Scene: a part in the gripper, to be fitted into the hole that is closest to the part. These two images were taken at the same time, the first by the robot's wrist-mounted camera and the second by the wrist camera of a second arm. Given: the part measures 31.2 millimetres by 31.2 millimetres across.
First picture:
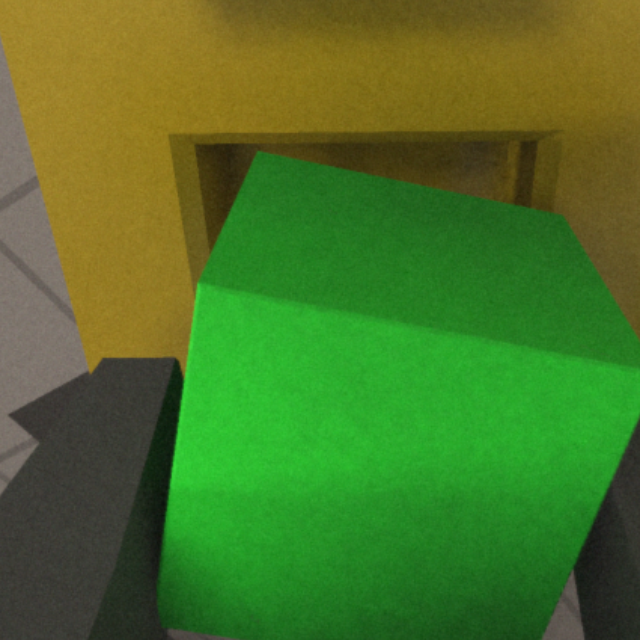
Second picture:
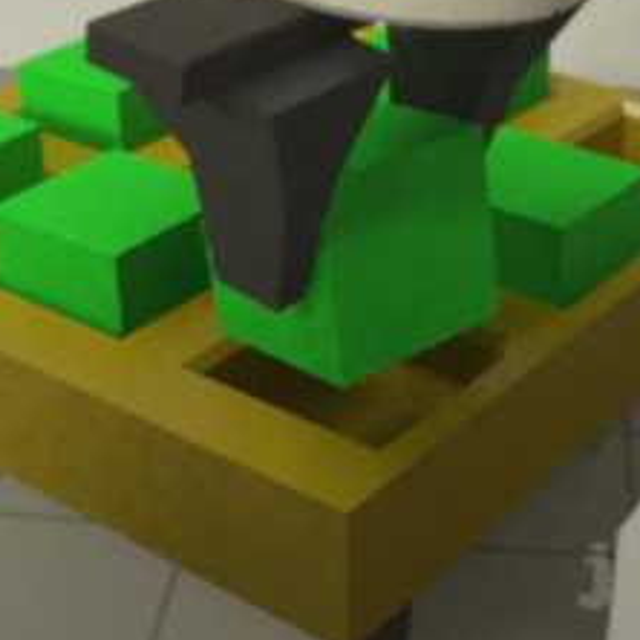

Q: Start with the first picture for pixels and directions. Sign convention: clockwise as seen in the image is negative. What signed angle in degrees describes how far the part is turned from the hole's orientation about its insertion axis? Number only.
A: -13

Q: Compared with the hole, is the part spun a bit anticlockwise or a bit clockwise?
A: clockwise

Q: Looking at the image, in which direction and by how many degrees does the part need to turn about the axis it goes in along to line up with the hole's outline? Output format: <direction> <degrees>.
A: counterclockwise 13

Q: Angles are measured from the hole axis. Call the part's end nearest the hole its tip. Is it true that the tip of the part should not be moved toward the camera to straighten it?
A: No

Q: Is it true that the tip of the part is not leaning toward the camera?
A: Yes

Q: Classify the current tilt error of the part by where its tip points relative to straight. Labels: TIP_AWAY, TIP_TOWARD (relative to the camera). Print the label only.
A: TIP_AWAY

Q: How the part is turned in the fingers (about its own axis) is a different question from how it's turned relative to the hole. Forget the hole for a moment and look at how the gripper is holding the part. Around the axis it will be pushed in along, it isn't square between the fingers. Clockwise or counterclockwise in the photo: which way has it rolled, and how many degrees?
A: clockwise, 13 degrees

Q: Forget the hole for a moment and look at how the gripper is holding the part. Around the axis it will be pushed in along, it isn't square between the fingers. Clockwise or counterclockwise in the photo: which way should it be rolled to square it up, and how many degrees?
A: counterclockwise, 13 degrees

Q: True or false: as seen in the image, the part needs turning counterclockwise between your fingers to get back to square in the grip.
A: True

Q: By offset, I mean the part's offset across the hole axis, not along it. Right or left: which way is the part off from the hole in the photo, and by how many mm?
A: Right, 1.2 mm

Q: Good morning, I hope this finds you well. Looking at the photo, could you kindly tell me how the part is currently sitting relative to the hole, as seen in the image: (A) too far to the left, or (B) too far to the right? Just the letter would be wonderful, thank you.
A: B

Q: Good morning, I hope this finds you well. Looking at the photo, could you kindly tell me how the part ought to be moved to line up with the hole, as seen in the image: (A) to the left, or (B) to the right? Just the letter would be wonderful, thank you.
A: A
